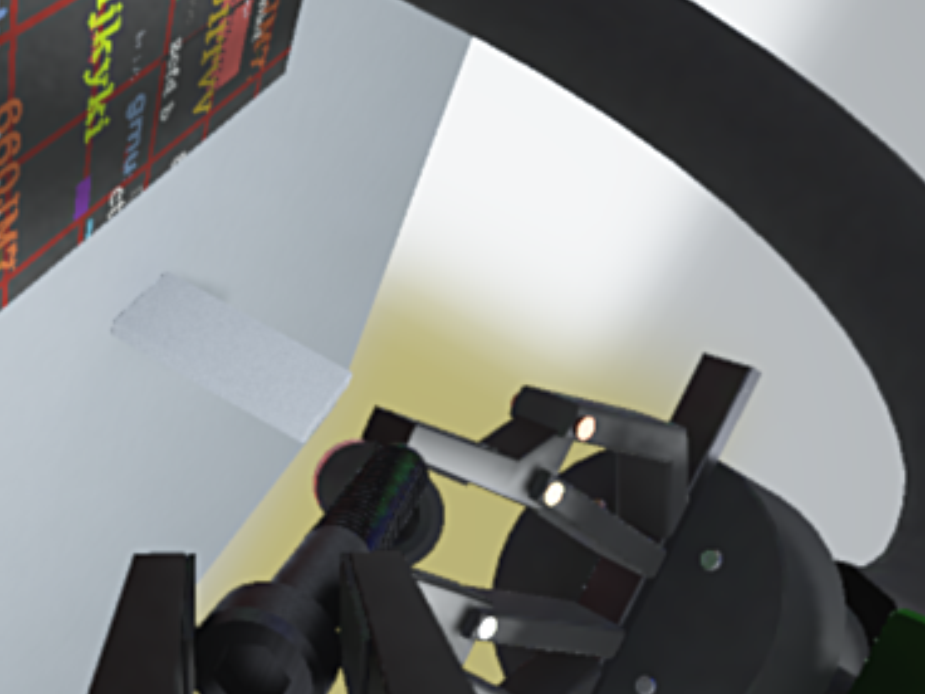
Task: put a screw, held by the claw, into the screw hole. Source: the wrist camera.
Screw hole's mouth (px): (390, 517)
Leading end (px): (398, 472)
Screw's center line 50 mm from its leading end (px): (291, 622)
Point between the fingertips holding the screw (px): (267, 600)
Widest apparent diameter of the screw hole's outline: 64 px
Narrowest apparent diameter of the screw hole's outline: 62 px
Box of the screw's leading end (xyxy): [368, 442, 429, 501]
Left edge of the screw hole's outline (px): (358, 517)
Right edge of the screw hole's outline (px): (422, 516)
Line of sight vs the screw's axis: 25°
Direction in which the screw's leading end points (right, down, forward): [0.36, -0.38, 0.86]
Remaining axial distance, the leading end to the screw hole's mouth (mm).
Can't tell exactly from nearly end-on: about 24 to 45 mm. A look from the side would help.
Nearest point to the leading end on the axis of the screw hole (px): (418, 547)
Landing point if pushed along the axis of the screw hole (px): (372, 453)
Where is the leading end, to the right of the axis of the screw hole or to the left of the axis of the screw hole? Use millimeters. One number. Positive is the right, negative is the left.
-3.4
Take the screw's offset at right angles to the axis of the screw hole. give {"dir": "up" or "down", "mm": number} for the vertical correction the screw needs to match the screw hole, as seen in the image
{"dir": "down", "mm": 11.5}
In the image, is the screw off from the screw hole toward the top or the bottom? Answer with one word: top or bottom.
top
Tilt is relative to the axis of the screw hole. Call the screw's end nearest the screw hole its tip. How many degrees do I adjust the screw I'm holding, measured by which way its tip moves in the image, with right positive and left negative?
-22°
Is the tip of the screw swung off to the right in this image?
Yes.
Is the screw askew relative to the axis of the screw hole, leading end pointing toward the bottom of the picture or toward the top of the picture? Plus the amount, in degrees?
Up, 14°
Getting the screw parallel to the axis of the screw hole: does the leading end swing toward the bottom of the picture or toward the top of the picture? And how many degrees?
Down, 14°
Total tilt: 27°
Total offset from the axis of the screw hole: 12.0 mm
